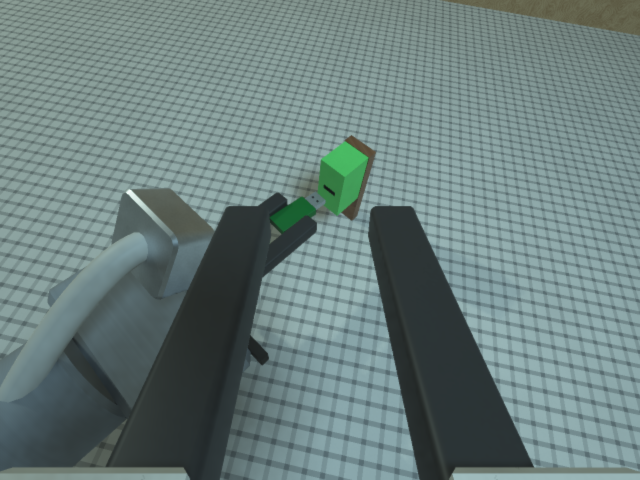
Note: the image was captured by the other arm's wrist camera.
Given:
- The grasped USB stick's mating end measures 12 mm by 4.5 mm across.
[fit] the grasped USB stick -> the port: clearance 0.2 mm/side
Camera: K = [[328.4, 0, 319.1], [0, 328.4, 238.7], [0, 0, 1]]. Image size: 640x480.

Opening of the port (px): [329, 190]
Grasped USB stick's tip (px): [320, 197]
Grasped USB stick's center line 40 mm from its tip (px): [280, 224]
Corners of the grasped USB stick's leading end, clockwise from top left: [315, 191], [325, 200], [325, 203], [315, 194]
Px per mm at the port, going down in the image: 1.2
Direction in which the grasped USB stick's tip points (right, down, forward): [0.74, -0.55, 0.38]
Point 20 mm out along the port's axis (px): [312, 204]
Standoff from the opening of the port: 10.4 mm
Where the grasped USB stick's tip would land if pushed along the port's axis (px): [329, 190]
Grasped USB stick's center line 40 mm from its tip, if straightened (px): [283, 227]
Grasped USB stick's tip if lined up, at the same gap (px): [320, 197]
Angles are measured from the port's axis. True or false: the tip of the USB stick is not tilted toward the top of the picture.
True
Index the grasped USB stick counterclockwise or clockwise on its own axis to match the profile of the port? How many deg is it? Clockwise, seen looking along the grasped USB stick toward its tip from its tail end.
Unclear from this view: somewhere between 7.0° clockwise and 24.0° counterclockwise. A closer look or another angle would help.
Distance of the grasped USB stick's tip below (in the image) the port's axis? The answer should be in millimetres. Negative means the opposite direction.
-0.1
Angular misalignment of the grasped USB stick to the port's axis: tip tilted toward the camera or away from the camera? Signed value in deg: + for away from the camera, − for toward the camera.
-2.0
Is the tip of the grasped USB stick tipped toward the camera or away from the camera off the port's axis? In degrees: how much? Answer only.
Toward, 2.0°
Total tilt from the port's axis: 4.9°
